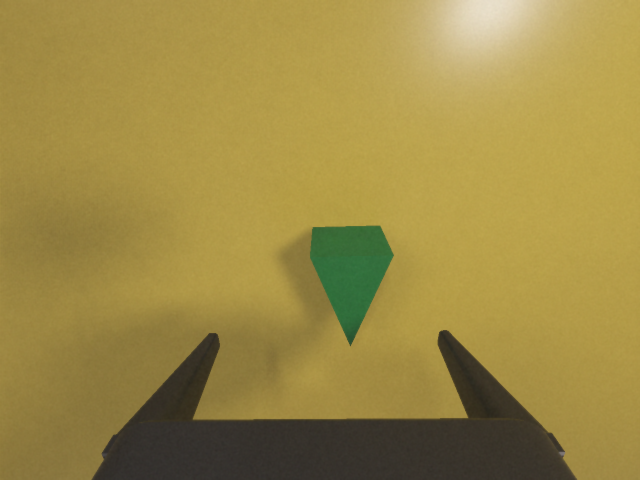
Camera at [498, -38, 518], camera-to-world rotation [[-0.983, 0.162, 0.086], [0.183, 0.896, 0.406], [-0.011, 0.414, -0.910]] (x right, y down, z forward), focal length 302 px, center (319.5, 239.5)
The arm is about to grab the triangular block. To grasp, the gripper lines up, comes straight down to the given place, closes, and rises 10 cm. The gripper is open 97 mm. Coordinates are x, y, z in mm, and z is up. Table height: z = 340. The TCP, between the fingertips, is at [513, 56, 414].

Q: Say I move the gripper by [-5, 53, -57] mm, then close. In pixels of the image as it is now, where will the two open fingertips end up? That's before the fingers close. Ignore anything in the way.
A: [276, 338] and [418, 336]

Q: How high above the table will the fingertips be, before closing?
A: 18 mm

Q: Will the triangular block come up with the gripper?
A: No.

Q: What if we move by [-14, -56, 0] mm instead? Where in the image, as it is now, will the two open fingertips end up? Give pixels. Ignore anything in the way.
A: [208, 218] and [475, 213]

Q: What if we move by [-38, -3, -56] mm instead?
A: [307, 261] and [470, 258]

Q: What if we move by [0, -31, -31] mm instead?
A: [219, 248] and [414, 245]

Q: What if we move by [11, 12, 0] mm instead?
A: [204, 362] and [414, 360]
